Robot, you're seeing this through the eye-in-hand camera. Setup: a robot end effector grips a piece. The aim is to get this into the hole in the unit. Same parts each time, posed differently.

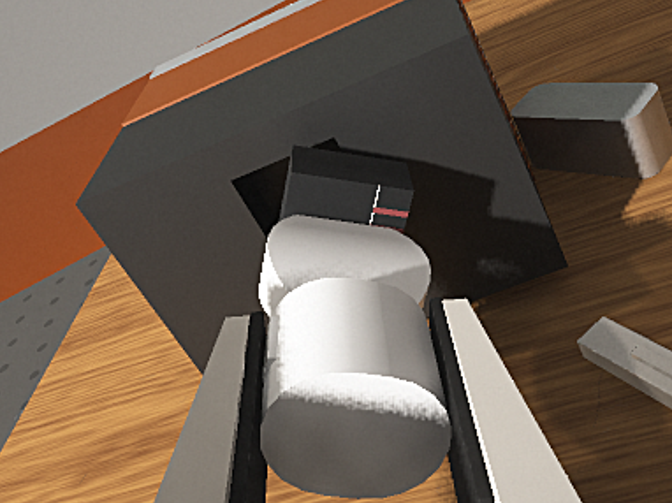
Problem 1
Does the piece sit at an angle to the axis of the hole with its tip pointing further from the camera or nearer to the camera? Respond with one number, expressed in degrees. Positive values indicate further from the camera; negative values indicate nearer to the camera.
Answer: 3.9
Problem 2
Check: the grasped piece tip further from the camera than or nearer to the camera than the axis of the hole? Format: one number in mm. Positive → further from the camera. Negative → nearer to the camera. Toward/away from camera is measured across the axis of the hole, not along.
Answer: -3.8
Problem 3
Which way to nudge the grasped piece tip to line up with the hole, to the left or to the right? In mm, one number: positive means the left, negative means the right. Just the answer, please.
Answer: 7.2
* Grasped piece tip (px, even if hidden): (339, 201)
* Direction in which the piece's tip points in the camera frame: [-0.05, -0.39, 0.92]

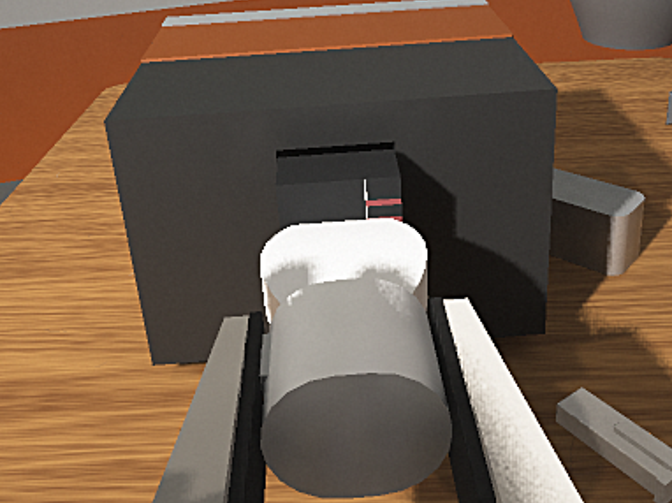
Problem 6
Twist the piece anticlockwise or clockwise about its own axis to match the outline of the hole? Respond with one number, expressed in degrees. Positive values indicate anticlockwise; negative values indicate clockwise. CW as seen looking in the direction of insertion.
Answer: 0.0
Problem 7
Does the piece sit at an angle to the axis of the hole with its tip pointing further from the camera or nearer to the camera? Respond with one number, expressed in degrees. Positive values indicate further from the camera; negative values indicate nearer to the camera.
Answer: 0.0
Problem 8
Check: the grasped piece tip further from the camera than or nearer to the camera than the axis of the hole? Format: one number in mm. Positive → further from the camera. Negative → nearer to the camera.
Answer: 0.0
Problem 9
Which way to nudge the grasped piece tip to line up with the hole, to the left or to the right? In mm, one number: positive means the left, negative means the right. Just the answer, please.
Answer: 0.0
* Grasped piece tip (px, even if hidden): (339, 201)
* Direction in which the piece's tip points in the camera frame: [-0.05, -0.39, 0.92]

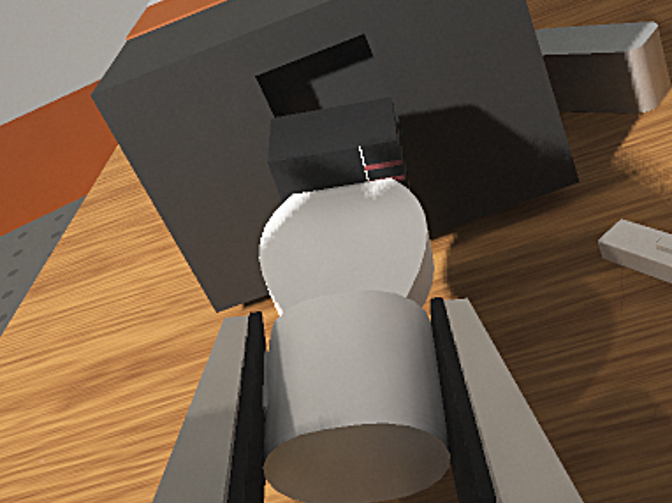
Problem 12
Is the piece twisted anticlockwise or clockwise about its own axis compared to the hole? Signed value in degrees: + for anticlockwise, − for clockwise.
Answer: -9.3
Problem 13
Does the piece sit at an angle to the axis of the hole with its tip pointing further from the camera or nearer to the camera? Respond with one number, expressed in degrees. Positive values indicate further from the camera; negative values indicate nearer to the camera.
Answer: -14.9
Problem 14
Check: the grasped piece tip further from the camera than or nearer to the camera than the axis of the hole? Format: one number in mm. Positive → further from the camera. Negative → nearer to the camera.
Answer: 5.0
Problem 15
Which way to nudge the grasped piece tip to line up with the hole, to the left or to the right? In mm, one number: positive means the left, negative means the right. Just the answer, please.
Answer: 1.6
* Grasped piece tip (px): (342, 150)
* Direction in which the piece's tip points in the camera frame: [-0.04, -0.63, 0.77]

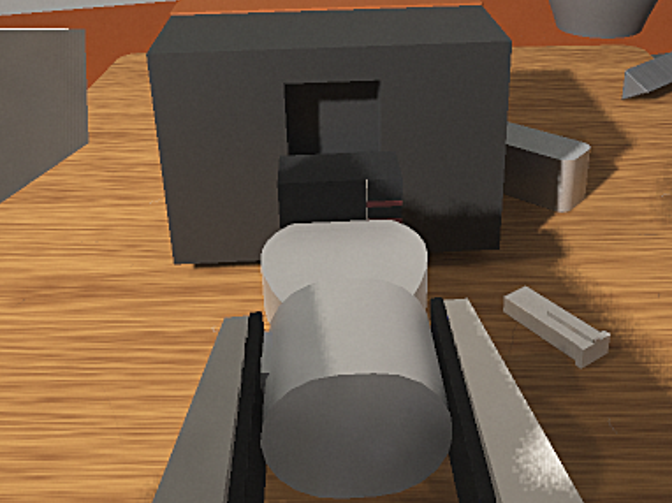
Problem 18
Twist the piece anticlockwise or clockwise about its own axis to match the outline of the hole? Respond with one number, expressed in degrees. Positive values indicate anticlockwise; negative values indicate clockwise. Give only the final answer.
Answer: 0.0
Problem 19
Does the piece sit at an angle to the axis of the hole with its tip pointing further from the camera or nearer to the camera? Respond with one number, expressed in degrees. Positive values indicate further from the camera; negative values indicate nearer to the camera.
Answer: 0.0
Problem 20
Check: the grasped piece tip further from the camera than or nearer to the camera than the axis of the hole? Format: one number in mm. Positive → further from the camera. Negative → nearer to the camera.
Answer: -0.3
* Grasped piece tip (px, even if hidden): (339, 202)
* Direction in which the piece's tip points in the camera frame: [-0.06, -0.39, 0.92]

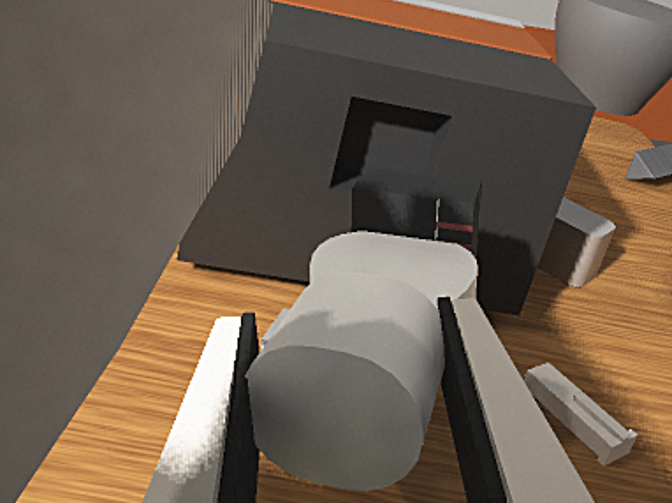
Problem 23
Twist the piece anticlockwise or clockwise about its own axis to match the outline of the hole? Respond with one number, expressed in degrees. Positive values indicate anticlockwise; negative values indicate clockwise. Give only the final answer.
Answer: -12.2
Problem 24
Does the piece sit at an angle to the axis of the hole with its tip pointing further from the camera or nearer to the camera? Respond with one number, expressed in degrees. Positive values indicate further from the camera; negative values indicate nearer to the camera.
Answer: 10.5
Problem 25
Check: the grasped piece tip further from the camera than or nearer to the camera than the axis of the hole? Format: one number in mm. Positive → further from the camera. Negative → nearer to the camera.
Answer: 5.7
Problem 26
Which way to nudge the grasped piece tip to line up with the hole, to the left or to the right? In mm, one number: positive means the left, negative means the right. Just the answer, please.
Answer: 3.6
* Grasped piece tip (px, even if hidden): (422, 224)
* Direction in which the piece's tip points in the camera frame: [0.27, -0.28, 0.92]

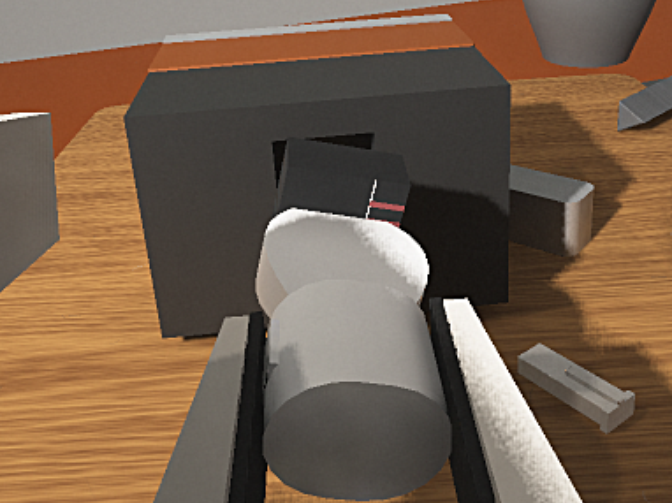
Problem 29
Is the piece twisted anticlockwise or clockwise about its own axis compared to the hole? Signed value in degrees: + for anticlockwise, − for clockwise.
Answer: -15.3
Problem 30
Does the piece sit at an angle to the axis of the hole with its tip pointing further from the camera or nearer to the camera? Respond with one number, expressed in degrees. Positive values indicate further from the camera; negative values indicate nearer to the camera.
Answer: -5.2
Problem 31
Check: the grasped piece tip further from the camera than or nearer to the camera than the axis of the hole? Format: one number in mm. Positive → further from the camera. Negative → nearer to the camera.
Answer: -10.5
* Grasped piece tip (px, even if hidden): (333, 192)
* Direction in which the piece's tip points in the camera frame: [-0.08, -0.43, 0.90]

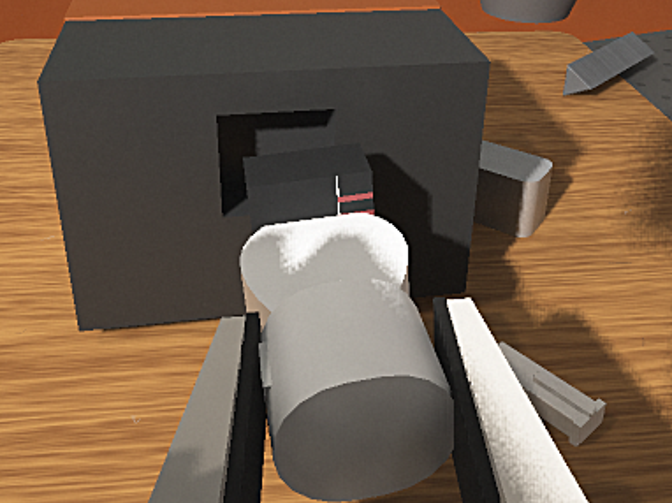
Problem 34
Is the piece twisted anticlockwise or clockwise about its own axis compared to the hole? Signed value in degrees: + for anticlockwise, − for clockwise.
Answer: 4.3
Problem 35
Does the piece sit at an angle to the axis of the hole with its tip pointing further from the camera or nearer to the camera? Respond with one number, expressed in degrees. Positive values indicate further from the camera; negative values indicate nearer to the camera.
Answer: 1.5
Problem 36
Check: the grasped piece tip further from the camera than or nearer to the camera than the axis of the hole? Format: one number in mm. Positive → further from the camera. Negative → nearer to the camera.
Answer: 5.5
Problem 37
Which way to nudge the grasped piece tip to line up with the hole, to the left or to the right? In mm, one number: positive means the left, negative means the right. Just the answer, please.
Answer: 4.6
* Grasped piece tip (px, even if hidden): (305, 198)
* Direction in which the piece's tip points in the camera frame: [-0.18, -0.41, 0.89]

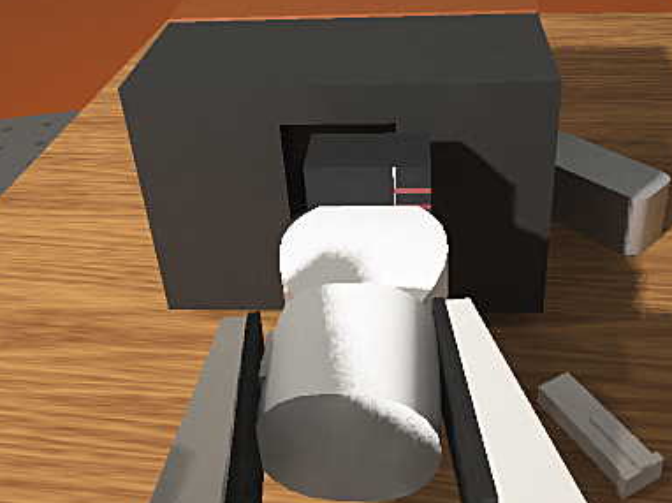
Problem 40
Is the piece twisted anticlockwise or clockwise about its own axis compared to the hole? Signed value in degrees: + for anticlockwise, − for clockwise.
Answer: 0.0
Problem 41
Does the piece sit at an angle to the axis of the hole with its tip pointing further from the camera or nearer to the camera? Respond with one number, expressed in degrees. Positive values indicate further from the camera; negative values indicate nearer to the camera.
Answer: 0.0
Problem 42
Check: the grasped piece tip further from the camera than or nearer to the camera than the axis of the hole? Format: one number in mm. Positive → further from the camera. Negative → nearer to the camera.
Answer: -4.4
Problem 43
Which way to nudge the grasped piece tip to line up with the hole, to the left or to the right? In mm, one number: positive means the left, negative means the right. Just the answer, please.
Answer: 7.8
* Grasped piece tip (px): (373, 180)
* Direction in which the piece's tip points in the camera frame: [0.08, -0.49, 0.87]
